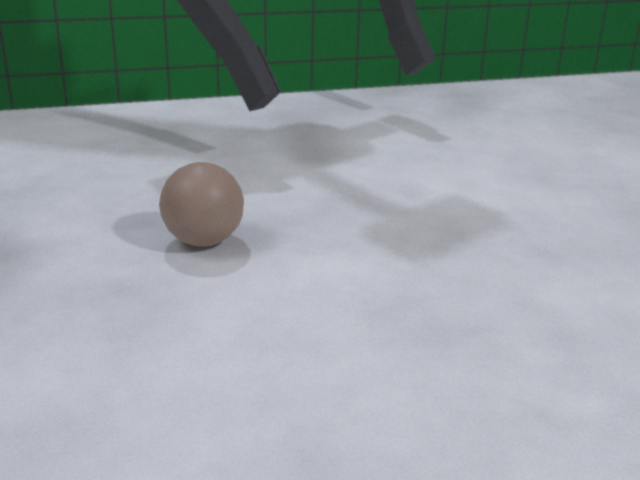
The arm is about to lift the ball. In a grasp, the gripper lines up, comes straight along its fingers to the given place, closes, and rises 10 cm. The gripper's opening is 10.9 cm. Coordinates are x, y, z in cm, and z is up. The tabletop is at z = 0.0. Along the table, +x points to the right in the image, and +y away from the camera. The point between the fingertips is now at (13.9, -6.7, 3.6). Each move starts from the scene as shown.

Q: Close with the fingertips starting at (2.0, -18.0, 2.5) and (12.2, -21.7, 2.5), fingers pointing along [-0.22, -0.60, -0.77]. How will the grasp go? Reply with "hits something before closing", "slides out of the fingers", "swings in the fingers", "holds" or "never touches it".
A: holds

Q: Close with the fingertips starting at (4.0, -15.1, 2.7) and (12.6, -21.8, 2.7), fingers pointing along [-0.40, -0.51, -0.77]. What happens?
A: It slips out as the fingers close.

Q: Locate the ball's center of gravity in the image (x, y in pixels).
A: (202, 204)

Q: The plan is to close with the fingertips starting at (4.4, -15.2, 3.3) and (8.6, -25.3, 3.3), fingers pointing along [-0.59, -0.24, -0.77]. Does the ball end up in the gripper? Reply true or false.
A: false

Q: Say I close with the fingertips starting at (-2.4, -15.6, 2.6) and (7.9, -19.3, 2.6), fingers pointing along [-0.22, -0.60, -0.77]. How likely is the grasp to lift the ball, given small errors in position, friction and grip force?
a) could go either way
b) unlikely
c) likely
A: b

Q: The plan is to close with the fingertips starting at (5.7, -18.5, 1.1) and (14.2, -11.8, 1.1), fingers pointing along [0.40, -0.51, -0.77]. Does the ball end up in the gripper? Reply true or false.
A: false
